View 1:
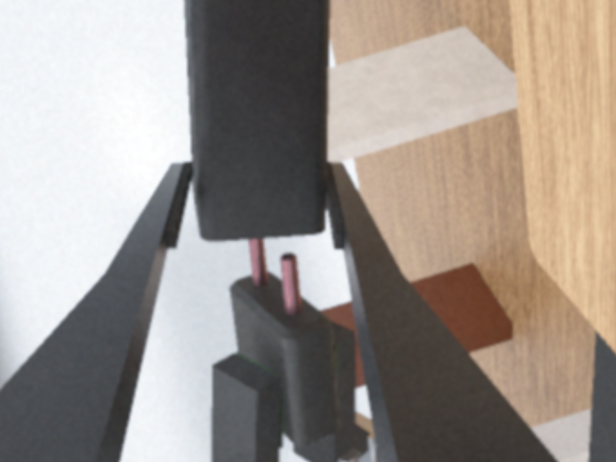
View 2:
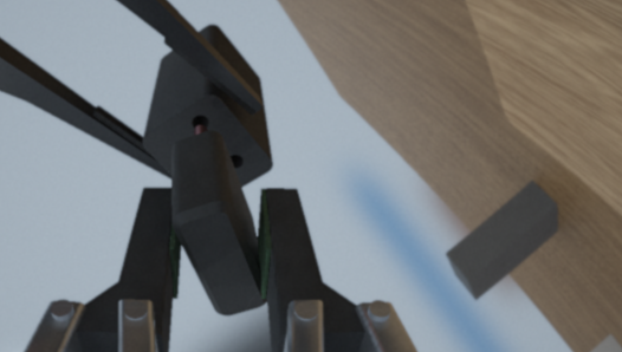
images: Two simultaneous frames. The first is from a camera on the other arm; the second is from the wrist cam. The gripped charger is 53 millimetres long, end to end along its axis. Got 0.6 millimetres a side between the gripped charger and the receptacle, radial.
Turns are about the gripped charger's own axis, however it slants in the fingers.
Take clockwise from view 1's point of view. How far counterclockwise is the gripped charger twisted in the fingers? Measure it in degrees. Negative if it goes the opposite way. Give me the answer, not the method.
-19

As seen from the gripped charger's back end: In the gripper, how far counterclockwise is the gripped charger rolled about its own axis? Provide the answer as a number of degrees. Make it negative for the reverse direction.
+19
